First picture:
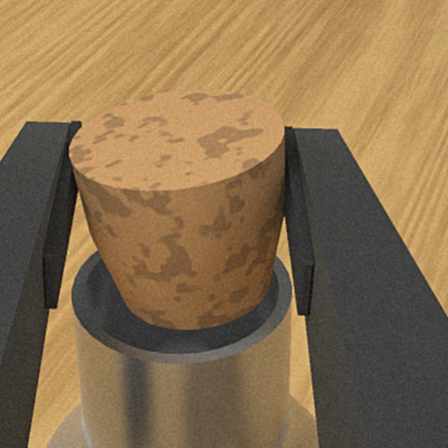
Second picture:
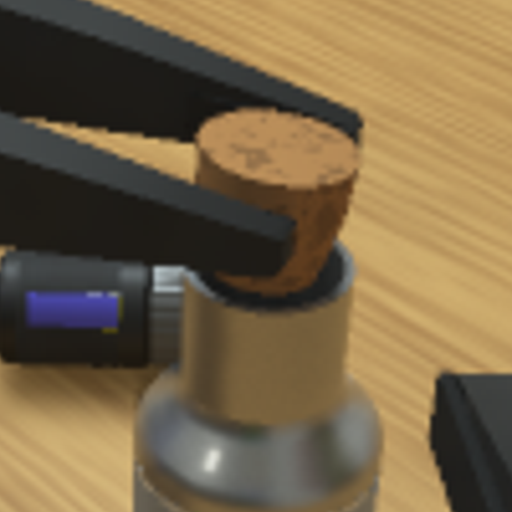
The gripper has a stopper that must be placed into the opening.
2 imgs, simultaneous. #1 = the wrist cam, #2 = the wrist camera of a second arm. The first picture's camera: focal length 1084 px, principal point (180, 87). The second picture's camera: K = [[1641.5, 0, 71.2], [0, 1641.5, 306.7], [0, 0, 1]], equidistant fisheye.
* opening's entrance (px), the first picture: (181, 287)
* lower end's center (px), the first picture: (196, 283)
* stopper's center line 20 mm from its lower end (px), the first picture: (180, 162)
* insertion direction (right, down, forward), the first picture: [0.03, 0.88, 0.47]
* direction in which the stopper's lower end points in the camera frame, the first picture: [0.12, 0.90, 0.41]
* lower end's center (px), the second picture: (260, 262)
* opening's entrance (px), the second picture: (269, 264)
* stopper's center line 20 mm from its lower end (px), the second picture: (276, 167)
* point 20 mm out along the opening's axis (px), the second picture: (275, 171)
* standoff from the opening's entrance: 1.3 mm
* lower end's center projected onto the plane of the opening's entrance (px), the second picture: (260, 268)
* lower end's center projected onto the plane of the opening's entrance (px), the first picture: (196, 291)
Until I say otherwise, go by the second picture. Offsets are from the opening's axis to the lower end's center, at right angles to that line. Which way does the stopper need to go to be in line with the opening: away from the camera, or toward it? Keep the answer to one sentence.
It needs to go away from the camera.
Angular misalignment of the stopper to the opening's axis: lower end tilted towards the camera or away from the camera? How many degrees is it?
towards, 4°
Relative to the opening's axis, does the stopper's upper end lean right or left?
right
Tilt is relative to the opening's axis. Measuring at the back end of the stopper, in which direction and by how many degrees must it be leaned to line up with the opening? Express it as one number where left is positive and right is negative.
+5°
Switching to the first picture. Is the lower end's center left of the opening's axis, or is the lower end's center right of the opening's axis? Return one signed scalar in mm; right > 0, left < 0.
2.2
